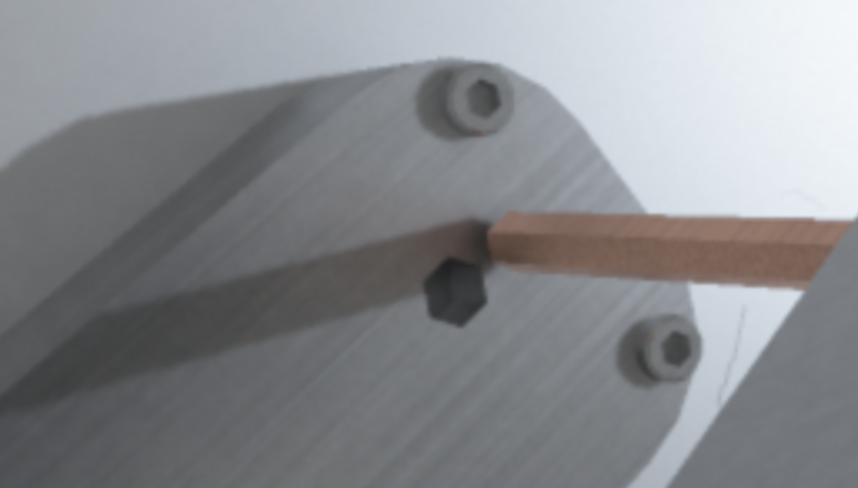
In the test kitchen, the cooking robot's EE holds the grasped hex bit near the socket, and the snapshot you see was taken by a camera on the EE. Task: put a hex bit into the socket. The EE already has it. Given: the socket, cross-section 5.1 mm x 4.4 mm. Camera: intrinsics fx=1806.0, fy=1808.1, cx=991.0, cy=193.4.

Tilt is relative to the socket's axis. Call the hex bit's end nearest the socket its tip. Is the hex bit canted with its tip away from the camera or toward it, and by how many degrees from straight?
Tip toward the camera, 3°
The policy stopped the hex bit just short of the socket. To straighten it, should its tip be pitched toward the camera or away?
Its tip should be pitched away from the camera.
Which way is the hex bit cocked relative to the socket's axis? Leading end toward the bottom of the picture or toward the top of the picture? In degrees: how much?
Up, 1 deg
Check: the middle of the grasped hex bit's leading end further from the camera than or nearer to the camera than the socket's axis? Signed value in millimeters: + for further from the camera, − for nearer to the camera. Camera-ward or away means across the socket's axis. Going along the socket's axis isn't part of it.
3.3
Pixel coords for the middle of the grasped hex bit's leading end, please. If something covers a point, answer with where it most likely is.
[510, 241]
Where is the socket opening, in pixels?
[455, 292]
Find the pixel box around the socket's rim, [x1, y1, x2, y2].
[423, 257, 486, 327]
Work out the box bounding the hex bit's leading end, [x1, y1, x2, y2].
[485, 212, 535, 270]
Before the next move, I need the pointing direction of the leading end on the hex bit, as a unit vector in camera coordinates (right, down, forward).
[-0.72, -0.01, 0.70]
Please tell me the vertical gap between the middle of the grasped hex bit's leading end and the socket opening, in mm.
1.1 mm
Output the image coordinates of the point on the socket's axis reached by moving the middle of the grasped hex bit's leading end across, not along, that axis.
[463, 292]
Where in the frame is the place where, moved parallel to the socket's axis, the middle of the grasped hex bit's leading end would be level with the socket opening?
[502, 241]
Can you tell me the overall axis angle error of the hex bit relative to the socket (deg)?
3 deg
